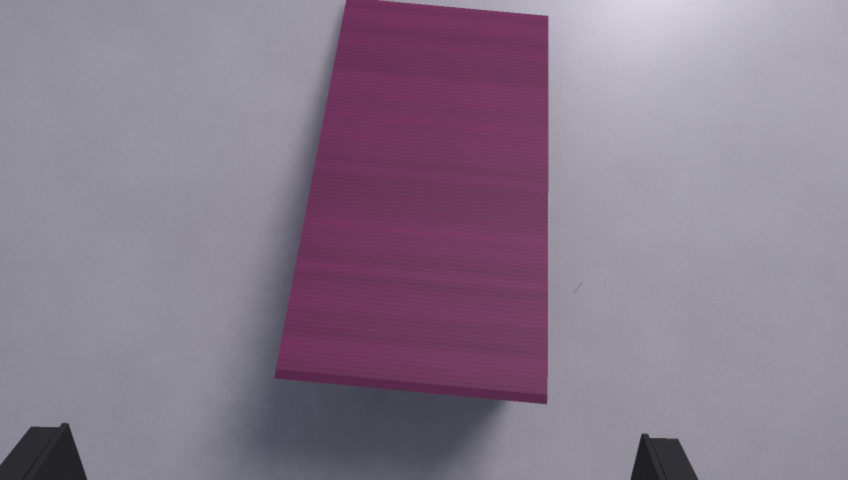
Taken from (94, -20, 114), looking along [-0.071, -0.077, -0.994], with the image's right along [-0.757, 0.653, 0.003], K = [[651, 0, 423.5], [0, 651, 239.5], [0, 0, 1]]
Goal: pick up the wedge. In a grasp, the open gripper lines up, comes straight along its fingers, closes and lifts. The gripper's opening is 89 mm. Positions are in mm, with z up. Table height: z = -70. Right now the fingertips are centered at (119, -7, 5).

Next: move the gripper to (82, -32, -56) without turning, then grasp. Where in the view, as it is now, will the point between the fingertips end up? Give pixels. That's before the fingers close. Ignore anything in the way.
(425, 241)

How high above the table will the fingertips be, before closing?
14 mm

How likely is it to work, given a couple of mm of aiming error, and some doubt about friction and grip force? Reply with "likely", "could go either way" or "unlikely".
likely

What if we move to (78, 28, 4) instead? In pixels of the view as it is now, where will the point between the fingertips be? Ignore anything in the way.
(684, 467)

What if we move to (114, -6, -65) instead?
(399, 395)

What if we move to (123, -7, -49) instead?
(366, 424)

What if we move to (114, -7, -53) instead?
(393, 400)

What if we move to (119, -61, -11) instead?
(187, 231)

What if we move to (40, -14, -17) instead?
(639, 155)
